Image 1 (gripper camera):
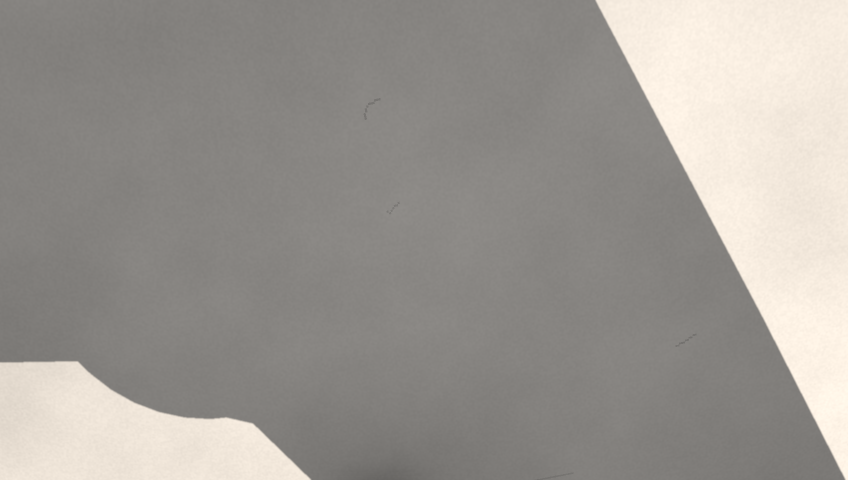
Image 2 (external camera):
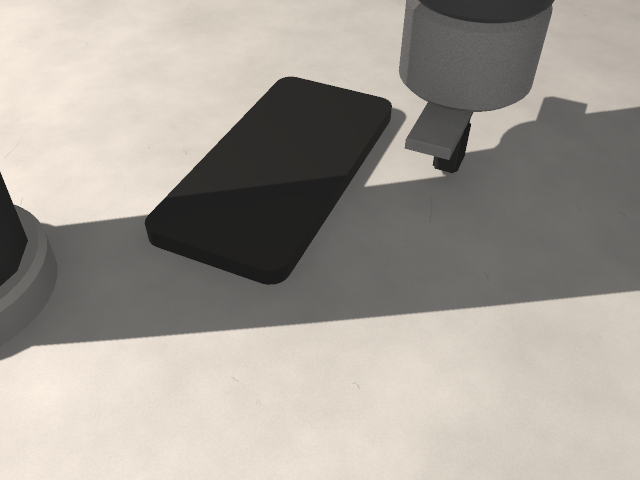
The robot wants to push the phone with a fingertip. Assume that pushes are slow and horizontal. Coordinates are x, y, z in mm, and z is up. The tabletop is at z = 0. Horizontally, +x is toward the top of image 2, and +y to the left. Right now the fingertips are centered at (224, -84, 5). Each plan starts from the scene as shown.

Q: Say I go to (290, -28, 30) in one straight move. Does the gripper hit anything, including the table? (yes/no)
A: no

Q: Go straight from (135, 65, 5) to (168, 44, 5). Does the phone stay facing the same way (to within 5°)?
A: Yes

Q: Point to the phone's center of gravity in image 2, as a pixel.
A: (282, 163)

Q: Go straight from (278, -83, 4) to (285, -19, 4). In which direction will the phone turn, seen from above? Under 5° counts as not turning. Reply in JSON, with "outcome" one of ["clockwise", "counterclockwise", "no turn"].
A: {"outcome": "counterclockwise"}

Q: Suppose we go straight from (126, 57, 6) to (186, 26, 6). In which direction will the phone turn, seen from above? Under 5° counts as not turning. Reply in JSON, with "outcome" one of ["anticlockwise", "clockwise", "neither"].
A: {"outcome": "neither"}

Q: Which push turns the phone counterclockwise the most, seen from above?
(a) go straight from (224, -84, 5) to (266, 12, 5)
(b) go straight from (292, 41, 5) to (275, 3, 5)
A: (a)

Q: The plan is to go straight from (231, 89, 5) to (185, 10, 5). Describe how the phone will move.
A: It slides, and turns counterclockwise by about 35° (seen from above).

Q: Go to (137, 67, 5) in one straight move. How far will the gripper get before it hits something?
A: About 65 mm

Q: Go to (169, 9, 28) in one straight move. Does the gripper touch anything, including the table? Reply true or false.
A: false

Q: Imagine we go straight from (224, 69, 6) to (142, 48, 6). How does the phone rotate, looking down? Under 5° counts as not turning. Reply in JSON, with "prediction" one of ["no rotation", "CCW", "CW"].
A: {"prediction": "CCW"}

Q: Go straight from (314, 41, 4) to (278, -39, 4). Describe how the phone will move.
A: It slides, and turns clockwise by about 35° (seen from above).

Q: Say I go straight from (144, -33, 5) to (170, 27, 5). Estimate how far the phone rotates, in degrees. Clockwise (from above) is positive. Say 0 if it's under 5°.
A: 21

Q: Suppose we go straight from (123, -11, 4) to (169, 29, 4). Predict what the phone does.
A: It slides, and turns clockwise by about 20° (seen from above).
